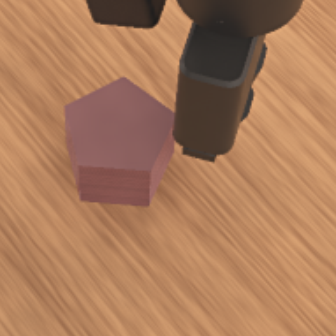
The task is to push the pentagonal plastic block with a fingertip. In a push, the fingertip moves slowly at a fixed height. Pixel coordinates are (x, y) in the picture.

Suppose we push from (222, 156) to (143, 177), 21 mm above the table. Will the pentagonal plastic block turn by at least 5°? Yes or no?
Yes
